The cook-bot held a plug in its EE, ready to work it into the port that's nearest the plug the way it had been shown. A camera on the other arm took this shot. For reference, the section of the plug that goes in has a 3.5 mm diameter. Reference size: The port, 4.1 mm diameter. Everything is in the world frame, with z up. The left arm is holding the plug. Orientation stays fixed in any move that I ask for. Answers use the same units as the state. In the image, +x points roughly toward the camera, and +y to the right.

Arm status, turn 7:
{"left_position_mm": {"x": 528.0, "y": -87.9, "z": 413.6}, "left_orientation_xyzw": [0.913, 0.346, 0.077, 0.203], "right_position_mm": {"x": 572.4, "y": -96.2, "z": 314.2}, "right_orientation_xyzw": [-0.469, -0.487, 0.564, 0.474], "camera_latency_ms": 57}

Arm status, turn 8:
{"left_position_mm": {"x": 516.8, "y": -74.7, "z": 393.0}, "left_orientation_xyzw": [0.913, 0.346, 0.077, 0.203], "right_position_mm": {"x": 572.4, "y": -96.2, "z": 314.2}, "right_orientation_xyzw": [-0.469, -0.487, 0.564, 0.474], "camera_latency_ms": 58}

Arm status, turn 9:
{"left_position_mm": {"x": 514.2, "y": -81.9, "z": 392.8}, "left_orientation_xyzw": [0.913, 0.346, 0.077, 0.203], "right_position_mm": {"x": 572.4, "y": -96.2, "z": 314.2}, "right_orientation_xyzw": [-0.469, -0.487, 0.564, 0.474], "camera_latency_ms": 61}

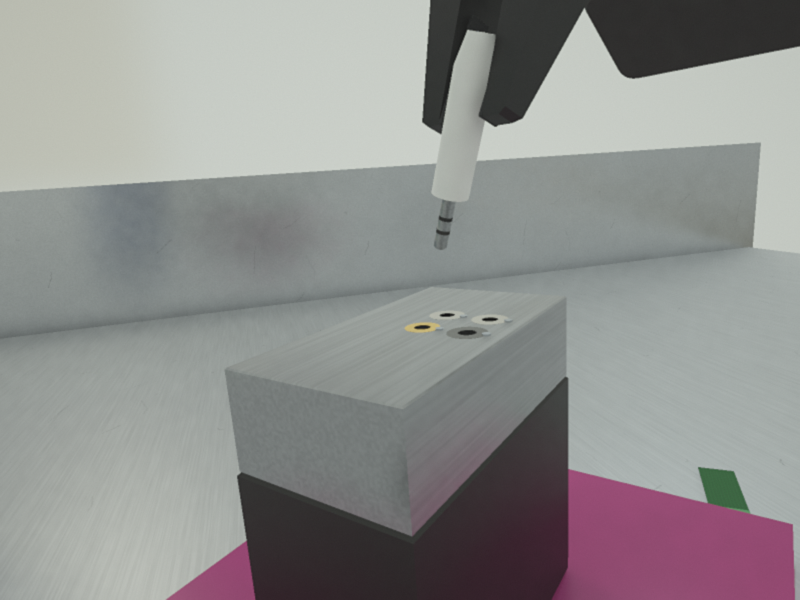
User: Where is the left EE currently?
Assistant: {"x": 514.2, "y": -81.9, "z": 392.8}
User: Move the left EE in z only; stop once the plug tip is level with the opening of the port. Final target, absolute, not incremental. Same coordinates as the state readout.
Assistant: {"x": 514.2, "y": -81.9, "z": 375.1}
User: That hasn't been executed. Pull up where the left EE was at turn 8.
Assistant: {"x": 516.8, "y": -74.7, "z": 393.0}
